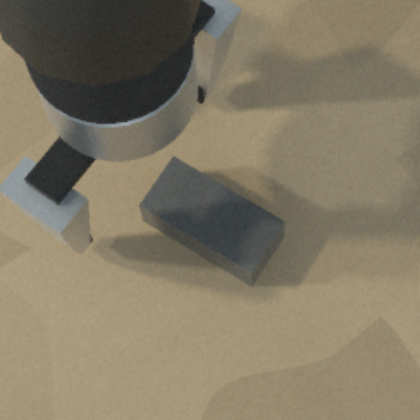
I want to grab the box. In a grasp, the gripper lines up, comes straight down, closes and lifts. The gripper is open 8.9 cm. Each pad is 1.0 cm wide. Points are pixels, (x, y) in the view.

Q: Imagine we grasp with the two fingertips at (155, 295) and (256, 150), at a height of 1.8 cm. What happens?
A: It's held firmly, and lifts cleanly.
